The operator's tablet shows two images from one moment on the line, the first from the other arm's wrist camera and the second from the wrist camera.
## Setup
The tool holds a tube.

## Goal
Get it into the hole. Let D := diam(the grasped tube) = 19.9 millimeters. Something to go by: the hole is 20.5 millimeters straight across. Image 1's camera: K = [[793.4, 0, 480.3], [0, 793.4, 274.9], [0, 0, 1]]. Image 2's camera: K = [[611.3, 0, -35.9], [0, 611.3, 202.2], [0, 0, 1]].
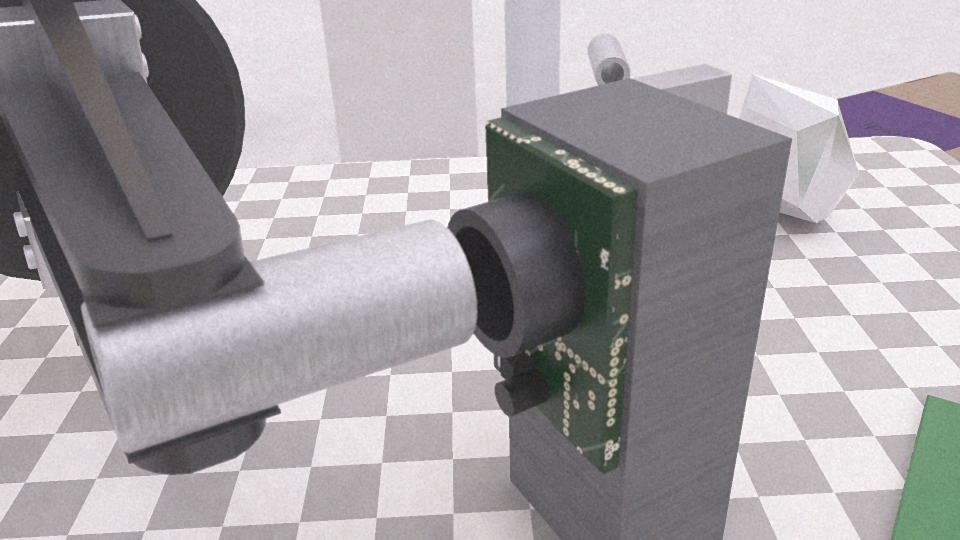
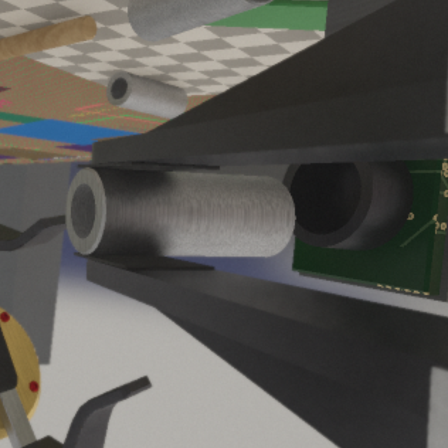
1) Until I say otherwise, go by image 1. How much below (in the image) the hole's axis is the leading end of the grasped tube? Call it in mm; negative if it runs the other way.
-2.2
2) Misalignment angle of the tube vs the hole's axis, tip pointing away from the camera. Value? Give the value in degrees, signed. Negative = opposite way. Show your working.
Tip at [443, 282]
30 mm back along its center line: [250, 336]
If it were straight, that would be at [251, 346]
The difference has a component of 1.7 px nearer to the camera
At about 1.06 px/mm, that's 1.7 / 1.06 = 1.6 mm
Its tail end leans asin(1.6 / 30) = 3° that way, so its tip points further from the camera
Answer: 3
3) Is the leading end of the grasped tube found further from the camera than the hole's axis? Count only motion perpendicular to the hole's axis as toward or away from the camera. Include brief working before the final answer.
Image 1: tip at [443, 282], hole at [481, 284]
Image 2: tip at [264, 216], hole at [322, 192]
Let g be the gap along the axis, d the offset away from image 1's camera, and s the offset downward in image 1
s ≈ -2.2 mm
In image 1 it looks 5.6 mm out along the axis: 0.91 g + 0.42 d = 5.6
In image 2 it looks 11.5 mm out along the axis: 0.69 g - 0.55 d + 0.46 s = 11.5
Solving: g = 10.5 mm, d = -9.5 mm
Answer: No
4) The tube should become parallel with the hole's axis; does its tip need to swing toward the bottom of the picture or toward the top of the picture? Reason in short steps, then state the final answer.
Tip at [443, 282]
30 mm back along its center line: [250, 336]
If it were straight, that would be at [251, 346]
The difference has a component of 9.1 px toward the top of the picture
At about 7.3 px/mm, that's 9.1 / 7.3 = 1.2 mm
Its tail end leans asin(1.2 / 30) = 2° that way, so its tip points toward the bottom of the picture
Answer: Up
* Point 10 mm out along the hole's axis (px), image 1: [429, 302]
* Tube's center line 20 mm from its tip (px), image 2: [193, 214]
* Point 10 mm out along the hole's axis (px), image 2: [289, 188]
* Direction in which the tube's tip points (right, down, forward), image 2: [0.97, 0.03, 0.26]
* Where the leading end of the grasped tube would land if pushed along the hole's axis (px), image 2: [298, 220]
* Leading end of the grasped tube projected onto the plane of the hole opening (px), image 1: [501, 263]
